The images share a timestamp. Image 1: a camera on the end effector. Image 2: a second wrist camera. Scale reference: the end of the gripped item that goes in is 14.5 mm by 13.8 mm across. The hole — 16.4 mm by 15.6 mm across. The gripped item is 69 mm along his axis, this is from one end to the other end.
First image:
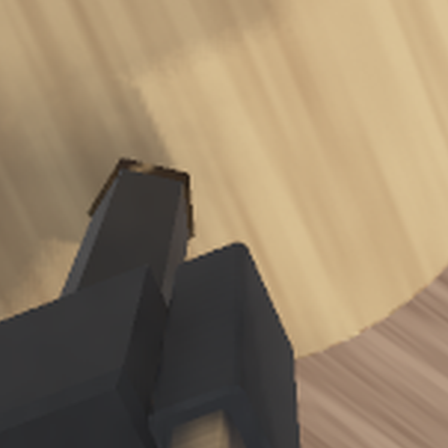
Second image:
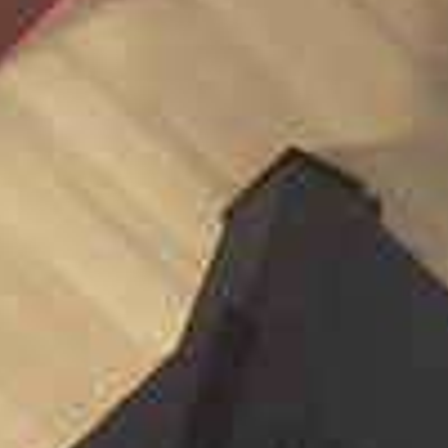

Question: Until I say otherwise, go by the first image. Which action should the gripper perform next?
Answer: It's lined up and straight, so slide it straight in.
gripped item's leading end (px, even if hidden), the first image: (144,211)
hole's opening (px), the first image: (145,208)
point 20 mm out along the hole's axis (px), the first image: (128,266)
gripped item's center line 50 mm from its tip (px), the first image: (91,400)
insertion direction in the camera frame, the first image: [-0.01, -0.22, 0.98]
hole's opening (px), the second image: (305,227)
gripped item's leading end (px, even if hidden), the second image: (304,231)
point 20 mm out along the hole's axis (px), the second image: (282,316)
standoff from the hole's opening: 1.1 mm
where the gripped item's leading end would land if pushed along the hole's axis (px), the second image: (305,227)
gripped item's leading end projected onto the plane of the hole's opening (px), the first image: (145,209)
